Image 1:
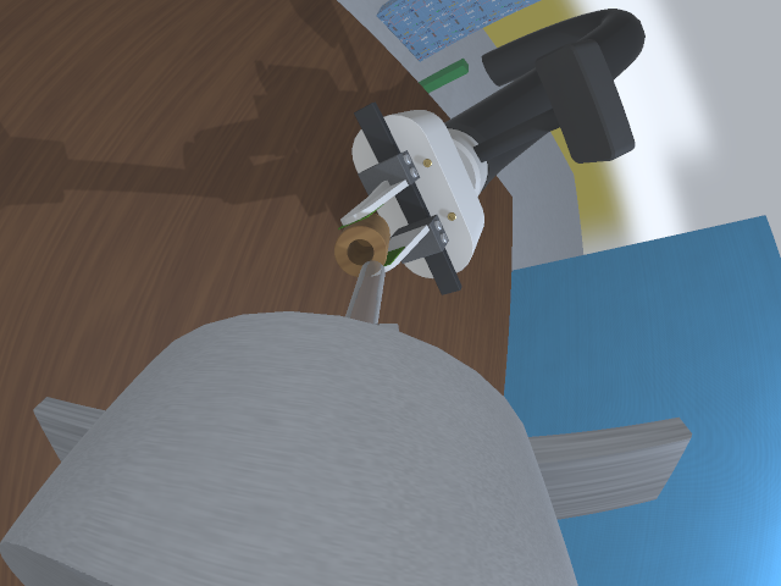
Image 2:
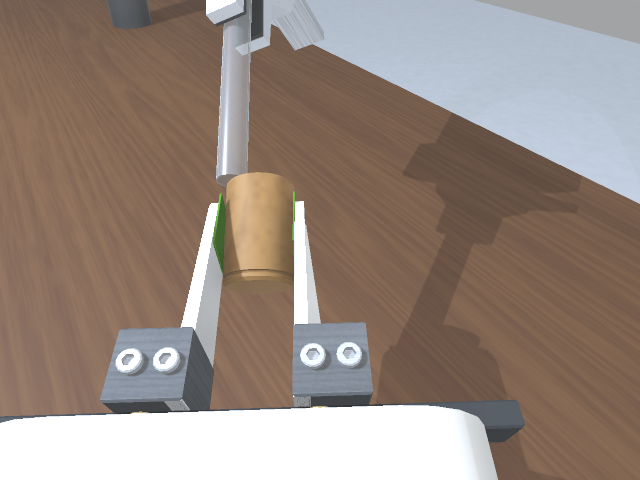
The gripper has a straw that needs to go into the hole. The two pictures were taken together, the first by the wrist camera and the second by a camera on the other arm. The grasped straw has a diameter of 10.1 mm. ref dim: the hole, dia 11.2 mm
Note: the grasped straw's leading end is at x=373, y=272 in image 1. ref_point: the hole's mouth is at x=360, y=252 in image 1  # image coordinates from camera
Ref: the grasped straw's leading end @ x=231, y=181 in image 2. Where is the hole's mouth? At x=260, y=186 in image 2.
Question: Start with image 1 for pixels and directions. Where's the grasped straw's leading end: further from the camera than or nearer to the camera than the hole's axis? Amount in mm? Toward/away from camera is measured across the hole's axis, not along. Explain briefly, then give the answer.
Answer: Image 1: tip at x=373, y=272, hole at x=360, y=252
Image 2: tip at x=231, y=181, hole at x=260, y=186
Let g be the gap along the axis, d the offset away from image 1's camera, and s the offset to the right in image 1
s ≈ 7.4 mm
In image 1 it looks 5.7 mm out along the axis: 0.29 g + 0.95 d - 0.08 s = 5.7
In image 2 it looks 1.7 mm out along the axis: 0.9 g - 0.33 d + 0.27 s = 1.7
Solving: g = 1.9 mm, d = 6.0 mm
=> 6.0 mm further
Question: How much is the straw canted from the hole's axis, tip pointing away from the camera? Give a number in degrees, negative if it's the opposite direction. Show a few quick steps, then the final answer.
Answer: If it were straight, the straw would be seen about 19° from end-on
It's seen about 19° from end-on
Its rear end leans 19 - 19 = 0°
=> 0
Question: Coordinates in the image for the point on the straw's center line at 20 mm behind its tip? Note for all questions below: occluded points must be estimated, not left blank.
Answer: x=368, y=290
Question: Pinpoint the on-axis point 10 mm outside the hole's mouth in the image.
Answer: x=357, y=259
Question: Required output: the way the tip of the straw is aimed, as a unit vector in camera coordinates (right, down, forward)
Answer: [0.04, -0.37, 0.93]
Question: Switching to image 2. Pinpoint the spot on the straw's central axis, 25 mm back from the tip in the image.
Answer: x=234, y=116
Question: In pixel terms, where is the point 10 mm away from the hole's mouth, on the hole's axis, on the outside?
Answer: x=261, y=160
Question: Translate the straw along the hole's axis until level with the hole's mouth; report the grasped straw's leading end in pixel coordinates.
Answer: x=231, y=185
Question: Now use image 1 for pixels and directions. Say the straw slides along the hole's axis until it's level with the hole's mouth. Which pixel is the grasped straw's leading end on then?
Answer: x=373, y=270
